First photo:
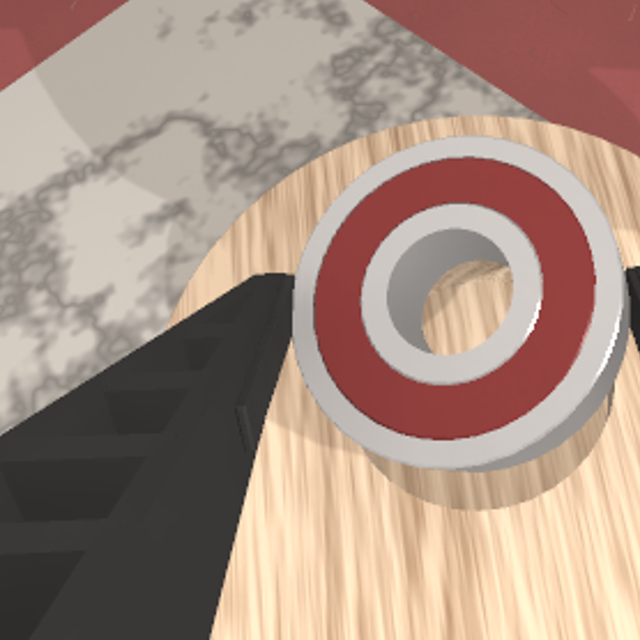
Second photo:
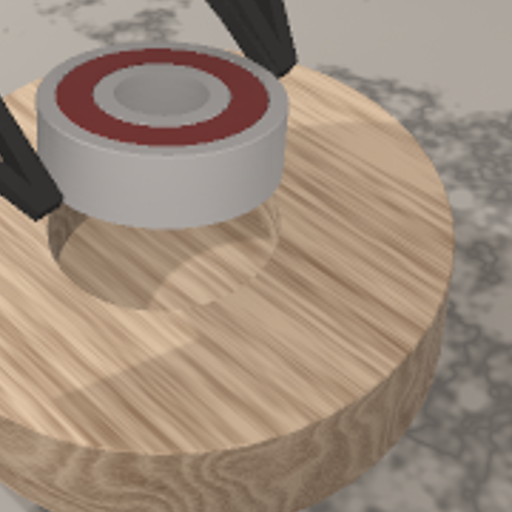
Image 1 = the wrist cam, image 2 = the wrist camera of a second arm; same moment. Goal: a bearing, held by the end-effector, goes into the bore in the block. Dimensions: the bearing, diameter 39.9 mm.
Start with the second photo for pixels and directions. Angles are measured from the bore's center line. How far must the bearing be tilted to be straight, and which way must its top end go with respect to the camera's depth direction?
12 degrees, top end toward the camera
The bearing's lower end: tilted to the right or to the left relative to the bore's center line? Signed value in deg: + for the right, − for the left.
-6
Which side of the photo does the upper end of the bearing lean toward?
The right.
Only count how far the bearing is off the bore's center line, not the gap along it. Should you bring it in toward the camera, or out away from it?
Out away from it
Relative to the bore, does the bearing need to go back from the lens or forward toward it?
Back from the lens, 2.4 mm.
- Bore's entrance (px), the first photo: [479, 370]
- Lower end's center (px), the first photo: [477, 315]
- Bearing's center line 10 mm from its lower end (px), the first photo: [454, 295]
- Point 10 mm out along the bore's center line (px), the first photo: [474, 347]
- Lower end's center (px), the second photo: [160, 160]
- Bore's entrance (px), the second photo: [162, 220]
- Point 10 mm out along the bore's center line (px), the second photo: [159, 178]
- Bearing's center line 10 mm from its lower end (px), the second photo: [161, 106]
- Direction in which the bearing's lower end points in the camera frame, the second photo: [0.00, 0.88, 0.48]
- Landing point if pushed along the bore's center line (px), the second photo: [166, 230]
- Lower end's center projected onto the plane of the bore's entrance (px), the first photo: [485, 355]
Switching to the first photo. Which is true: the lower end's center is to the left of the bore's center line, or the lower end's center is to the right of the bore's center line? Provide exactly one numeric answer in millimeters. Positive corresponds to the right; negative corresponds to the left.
1.3
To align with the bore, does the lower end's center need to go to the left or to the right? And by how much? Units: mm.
Left, 1.3 mm
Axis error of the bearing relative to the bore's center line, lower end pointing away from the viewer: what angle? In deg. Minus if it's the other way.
5
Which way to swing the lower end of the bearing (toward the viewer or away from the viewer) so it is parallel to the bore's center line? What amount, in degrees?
Toward, 5°
